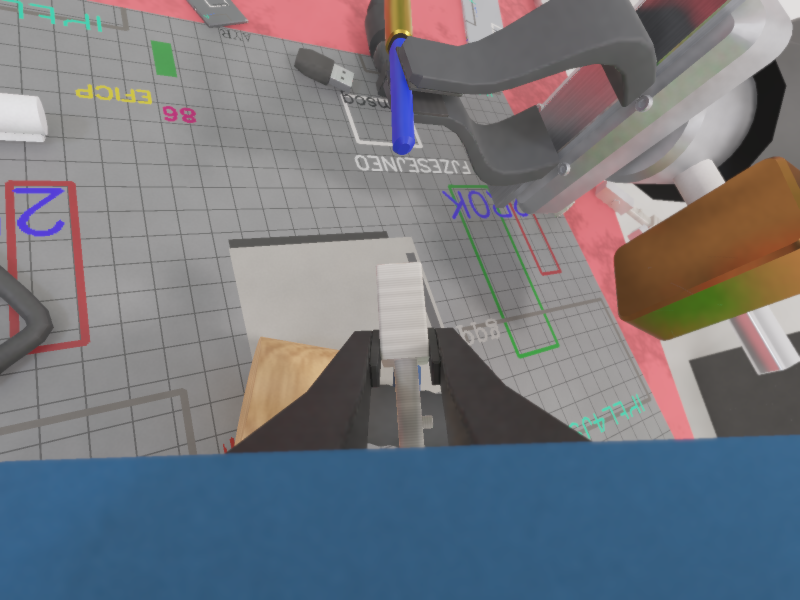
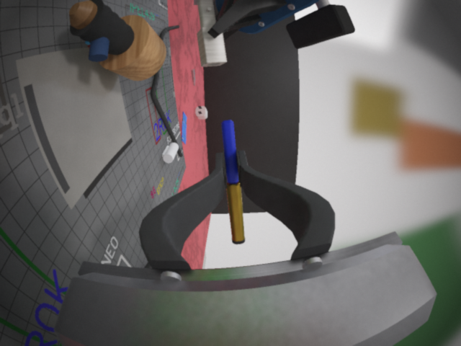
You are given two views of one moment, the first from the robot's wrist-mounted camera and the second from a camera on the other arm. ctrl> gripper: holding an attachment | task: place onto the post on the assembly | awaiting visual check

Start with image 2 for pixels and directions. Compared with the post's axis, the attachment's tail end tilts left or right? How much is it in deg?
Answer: Left, 2°
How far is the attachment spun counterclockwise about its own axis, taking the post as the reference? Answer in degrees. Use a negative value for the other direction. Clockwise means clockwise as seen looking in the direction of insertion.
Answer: 25
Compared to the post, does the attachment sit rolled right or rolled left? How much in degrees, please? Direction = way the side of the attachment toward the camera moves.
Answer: Right, 25°
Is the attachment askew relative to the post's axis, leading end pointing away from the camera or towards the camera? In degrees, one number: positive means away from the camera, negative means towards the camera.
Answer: 3
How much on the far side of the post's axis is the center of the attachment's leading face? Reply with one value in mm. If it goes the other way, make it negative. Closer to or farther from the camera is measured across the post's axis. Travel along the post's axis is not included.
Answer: 0.7
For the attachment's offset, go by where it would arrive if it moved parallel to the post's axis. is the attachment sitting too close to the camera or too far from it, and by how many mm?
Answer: too far from the camera, 0.7 mm
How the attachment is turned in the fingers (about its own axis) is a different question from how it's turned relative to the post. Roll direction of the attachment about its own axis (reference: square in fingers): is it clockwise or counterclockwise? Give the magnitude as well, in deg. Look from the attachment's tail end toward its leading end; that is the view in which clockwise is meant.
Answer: 0°
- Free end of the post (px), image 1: [403, 149]
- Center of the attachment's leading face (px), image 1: [398, 272]
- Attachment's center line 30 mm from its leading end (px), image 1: [408, 404]
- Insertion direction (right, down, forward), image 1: [-0.03, -0.93, 0.36]
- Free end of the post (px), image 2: [227, 120]
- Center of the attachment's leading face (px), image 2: [213, 64]
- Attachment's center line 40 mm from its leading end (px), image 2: [205, 3]
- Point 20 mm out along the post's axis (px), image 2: [223, 85]
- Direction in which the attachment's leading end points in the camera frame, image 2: [0.13, 0.92, 0.37]
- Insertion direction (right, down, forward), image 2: [0.09, 0.94, 0.32]
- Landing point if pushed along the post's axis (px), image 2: [219, 121]
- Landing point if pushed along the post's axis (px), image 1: [395, 159]
